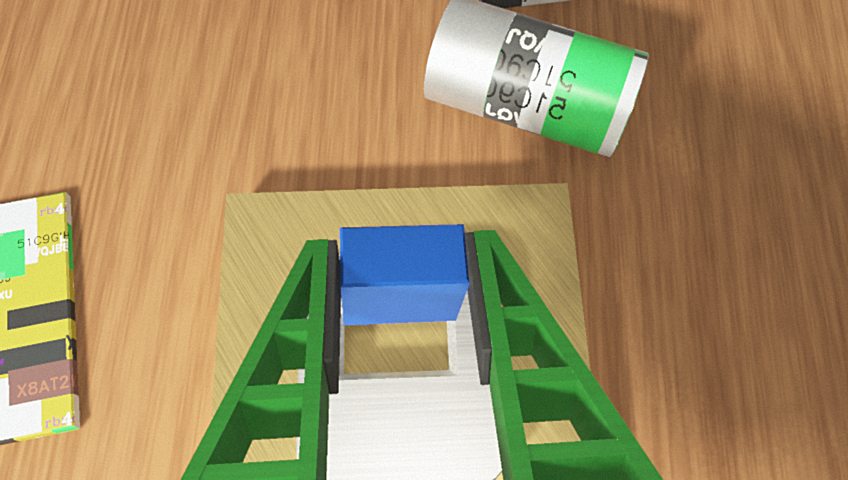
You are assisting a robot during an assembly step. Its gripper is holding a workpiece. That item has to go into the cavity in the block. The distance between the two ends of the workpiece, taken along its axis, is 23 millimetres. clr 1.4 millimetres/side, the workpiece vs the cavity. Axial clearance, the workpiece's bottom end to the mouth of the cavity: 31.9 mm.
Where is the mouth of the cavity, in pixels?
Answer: (395, 341)

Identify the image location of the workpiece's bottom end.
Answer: (398, 296)

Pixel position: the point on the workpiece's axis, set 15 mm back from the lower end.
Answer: (401, 270)

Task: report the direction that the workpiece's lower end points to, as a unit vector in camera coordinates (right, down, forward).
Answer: [-0.07, 0.41, 0.91]

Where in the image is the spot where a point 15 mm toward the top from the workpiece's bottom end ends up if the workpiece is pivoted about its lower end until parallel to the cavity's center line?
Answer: (396, 273)

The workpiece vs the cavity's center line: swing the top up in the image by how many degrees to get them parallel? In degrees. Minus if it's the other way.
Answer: -3

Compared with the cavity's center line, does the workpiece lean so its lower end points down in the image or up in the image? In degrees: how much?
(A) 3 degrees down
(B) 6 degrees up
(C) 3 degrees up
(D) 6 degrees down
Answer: A

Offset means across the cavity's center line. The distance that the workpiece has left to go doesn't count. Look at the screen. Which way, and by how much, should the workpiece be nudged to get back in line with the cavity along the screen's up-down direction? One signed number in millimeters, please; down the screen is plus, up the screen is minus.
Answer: +1.7 mm

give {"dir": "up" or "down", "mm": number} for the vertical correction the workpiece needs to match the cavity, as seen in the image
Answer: {"dir": "down", "mm": 1.7}

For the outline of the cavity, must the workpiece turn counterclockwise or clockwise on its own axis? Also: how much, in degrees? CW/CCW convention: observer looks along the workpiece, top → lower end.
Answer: 1 degree clockwise

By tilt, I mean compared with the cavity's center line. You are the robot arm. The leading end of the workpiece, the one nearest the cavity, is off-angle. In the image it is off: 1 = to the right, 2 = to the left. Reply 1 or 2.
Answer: 2

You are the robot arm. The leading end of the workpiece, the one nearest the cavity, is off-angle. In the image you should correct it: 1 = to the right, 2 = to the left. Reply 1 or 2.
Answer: 1
